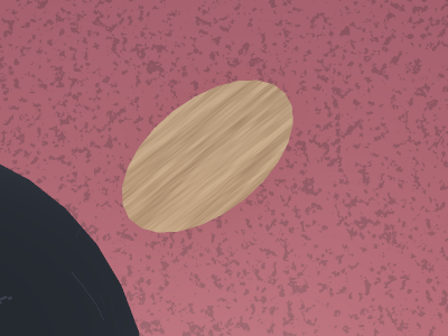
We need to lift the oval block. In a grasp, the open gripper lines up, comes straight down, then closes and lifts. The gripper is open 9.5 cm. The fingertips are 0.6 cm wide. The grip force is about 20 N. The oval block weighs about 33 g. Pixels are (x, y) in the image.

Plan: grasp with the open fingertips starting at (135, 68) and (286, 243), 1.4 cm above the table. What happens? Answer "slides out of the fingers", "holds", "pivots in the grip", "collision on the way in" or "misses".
holds
